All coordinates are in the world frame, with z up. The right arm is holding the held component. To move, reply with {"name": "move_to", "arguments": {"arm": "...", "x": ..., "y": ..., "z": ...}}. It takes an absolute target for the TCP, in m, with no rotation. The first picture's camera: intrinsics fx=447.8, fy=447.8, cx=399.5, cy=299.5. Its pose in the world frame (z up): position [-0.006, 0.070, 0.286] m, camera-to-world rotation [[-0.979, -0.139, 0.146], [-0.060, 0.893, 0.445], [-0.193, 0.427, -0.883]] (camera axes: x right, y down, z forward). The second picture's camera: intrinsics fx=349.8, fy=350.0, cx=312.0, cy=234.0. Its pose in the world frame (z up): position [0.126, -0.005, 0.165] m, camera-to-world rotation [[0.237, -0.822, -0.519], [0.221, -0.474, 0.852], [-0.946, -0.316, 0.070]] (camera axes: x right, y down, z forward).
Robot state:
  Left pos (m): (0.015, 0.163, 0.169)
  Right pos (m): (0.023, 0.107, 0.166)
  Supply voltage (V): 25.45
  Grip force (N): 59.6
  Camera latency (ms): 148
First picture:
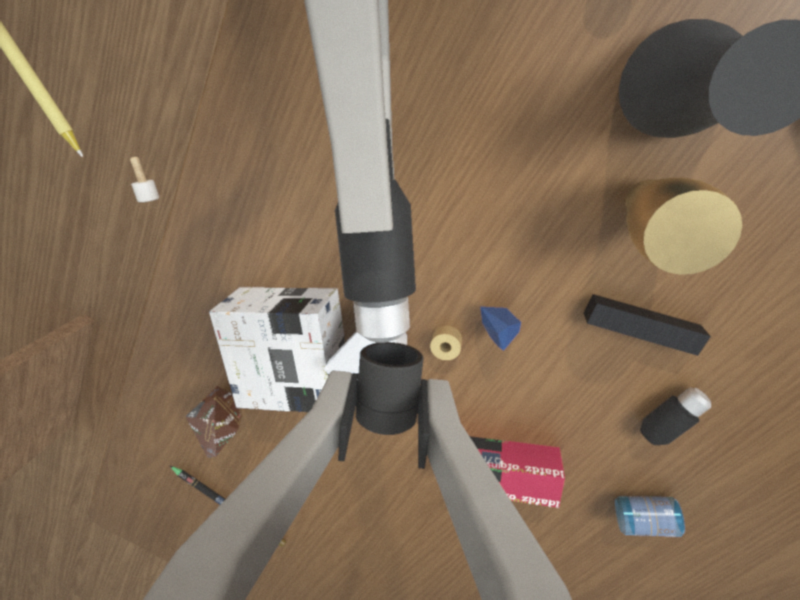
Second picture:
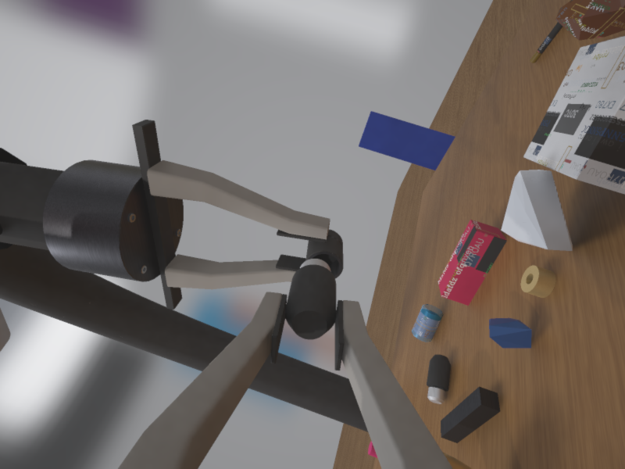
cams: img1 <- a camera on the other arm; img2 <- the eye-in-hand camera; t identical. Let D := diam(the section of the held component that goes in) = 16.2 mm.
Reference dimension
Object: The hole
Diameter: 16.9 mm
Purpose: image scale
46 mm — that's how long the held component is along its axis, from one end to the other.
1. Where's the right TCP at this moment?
(0.023, 0.107, 0.166)
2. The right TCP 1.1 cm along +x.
{"name": "move_to", "arguments": {"arm": "right", "x": 0.034, "y": 0.107, "z": 0.166}}
